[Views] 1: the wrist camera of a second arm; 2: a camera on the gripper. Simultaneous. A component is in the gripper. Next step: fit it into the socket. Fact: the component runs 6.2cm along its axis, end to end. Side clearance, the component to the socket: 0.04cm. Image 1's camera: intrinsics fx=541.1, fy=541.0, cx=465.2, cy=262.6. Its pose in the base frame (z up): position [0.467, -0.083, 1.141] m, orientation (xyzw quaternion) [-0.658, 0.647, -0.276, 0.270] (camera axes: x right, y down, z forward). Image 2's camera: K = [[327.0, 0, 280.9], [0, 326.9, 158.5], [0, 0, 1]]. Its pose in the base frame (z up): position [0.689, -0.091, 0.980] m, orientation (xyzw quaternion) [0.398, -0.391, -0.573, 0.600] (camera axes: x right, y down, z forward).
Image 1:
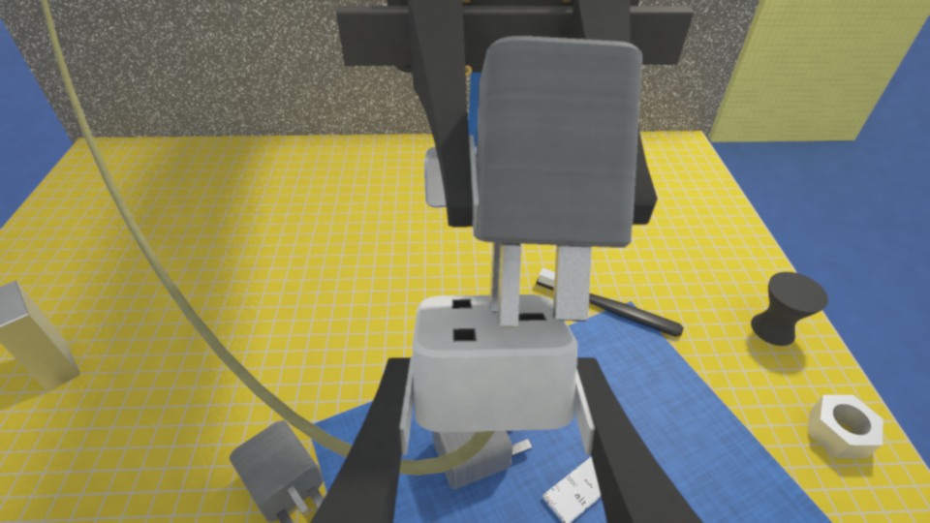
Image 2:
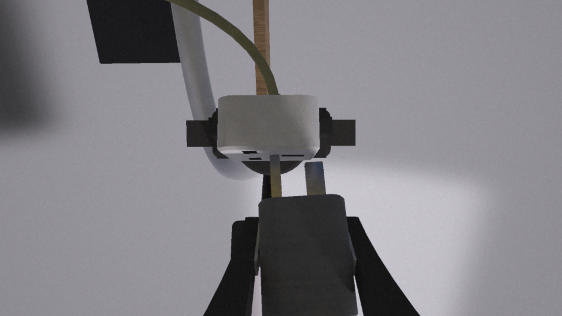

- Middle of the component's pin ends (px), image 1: [540, 319]
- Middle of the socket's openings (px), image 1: [498, 317]
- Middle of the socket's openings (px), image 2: [275, 155]
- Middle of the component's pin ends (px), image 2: [296, 163]
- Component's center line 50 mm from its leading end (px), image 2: [305, 282]
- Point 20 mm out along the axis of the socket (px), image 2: [275, 203]
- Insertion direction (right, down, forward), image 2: [0.00, -0.99, 0.11]
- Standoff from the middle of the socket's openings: 0.26 cm
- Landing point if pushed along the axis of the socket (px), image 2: [296, 157]
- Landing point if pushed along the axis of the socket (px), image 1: [539, 329]
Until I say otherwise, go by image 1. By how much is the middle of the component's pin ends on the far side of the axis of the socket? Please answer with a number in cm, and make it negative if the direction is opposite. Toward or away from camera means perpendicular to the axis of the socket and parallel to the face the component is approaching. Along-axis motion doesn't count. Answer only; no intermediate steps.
-0.70
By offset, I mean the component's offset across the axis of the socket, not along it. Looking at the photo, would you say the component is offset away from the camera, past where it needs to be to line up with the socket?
No
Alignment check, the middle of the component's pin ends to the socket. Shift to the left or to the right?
Left
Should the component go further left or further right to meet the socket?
left
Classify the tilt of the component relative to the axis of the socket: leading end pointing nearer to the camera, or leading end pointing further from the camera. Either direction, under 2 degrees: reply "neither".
Nearer
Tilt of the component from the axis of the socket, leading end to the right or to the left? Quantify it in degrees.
Left, 1.4 degrees
